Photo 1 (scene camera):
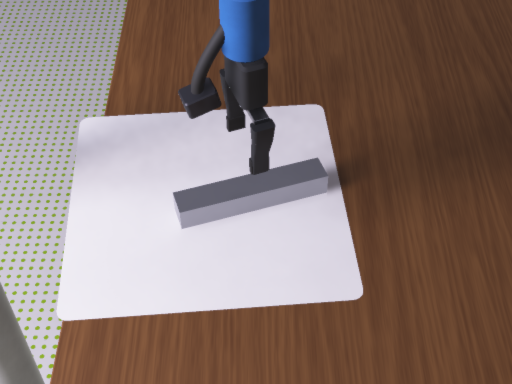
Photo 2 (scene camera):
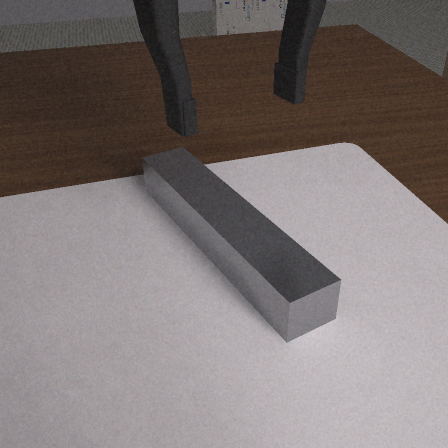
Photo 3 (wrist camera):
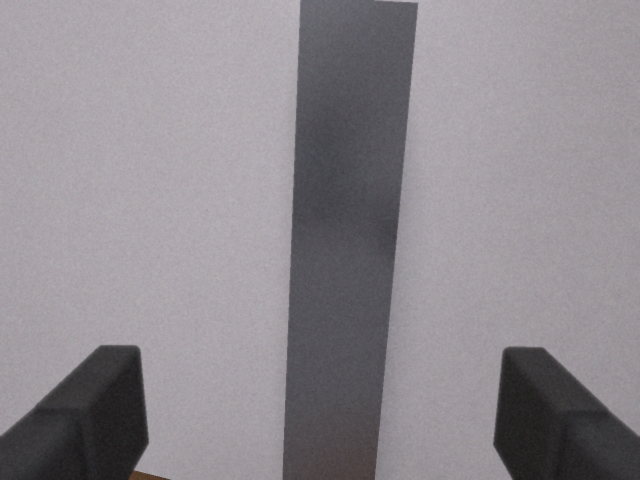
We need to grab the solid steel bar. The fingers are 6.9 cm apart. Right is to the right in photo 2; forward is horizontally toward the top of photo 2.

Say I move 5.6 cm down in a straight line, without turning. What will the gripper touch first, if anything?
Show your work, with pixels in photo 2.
Path of the gripper's tip: [238, 112] to [238, 193]
Height above the table: 10.0 cm to 4.4 cm
Nothing is in the way.
Answer: Nothing
